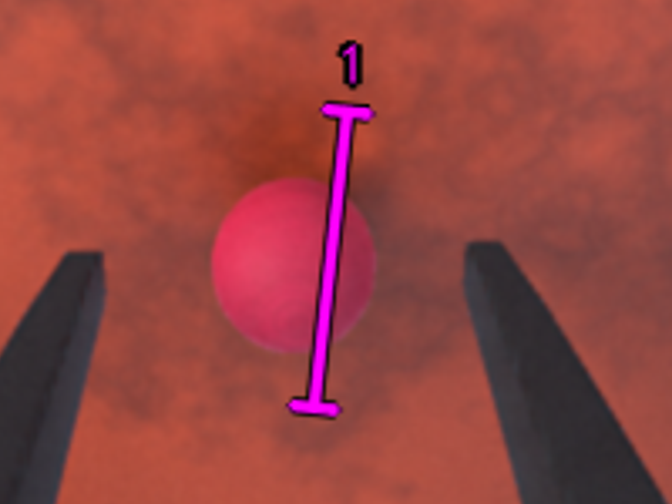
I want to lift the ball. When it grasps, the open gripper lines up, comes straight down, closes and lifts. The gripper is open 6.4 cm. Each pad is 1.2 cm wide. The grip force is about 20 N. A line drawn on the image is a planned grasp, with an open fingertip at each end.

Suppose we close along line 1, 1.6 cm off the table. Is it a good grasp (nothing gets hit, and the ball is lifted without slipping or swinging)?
Yes
